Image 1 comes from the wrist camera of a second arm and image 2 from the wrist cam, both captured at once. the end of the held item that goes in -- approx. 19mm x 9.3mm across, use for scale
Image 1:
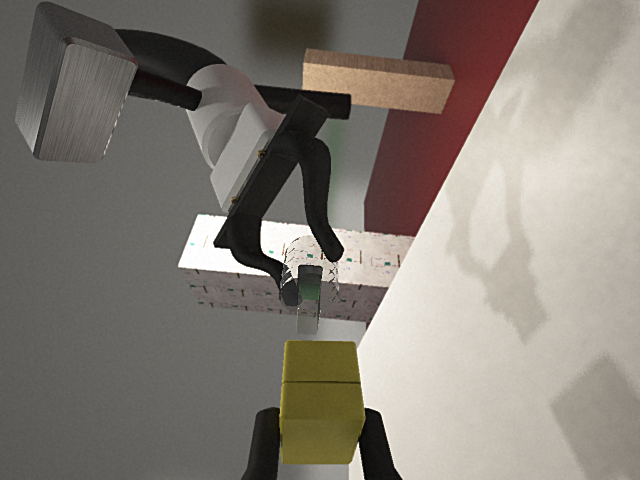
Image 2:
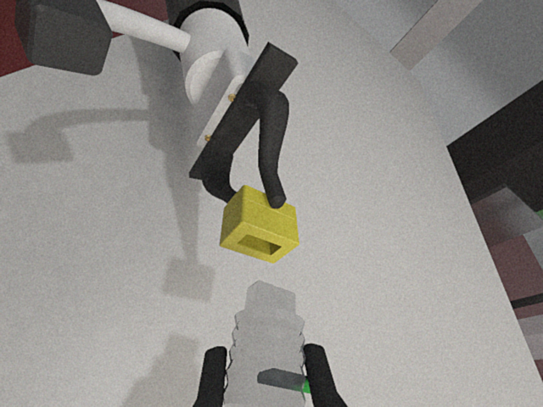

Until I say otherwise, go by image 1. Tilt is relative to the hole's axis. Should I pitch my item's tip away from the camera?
No.

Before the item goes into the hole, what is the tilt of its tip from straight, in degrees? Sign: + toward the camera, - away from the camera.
-4.8°

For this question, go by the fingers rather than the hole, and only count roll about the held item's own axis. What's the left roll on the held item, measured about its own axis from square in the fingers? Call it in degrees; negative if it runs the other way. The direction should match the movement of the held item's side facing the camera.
28.6

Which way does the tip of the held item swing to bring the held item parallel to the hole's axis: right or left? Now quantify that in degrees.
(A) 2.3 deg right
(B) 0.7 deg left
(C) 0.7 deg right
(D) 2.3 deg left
A

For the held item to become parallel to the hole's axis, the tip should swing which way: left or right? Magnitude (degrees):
2.3 deg right

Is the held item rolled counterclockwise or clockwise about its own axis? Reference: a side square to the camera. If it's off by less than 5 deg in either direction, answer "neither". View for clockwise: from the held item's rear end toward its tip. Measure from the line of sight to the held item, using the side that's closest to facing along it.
neither

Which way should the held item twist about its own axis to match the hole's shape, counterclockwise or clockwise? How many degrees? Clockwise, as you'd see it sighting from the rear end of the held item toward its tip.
1.6 deg clockwise

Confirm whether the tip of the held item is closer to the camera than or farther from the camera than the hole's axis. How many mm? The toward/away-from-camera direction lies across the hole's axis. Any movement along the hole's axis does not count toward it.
3.8 mm farther

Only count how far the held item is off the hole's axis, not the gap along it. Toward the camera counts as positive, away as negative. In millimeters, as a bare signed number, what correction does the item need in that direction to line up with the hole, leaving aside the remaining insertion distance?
3.8

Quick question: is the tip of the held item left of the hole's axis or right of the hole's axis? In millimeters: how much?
3.8 mm left

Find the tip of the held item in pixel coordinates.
(307, 322)

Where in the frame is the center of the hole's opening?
(318, 368)

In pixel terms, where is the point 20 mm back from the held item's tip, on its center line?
(309, 285)

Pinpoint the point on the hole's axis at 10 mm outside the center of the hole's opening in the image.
(317, 343)

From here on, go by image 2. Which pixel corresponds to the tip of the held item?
(271, 290)

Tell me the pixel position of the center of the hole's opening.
(259, 245)

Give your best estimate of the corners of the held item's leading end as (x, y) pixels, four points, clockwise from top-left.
(248, 287), (258, 279), (295, 293), (283, 299)

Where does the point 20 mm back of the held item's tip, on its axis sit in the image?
(268, 341)

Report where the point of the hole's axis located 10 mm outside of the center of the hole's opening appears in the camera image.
(259, 264)

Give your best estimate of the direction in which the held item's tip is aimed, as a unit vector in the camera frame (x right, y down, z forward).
[0.07, -0.73, 0.68]

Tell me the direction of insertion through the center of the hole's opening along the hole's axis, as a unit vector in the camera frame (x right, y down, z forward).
[-0.02, -0.75, 0.67]

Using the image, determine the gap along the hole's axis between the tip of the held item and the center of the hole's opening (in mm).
22.9

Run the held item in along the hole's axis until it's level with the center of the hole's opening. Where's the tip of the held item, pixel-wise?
(270, 244)

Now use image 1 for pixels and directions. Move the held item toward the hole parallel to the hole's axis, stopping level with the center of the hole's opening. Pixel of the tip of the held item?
(307, 374)

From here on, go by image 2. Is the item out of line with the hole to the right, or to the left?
right

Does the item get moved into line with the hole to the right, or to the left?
left

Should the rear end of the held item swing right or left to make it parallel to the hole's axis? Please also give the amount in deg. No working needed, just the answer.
5.2 deg right
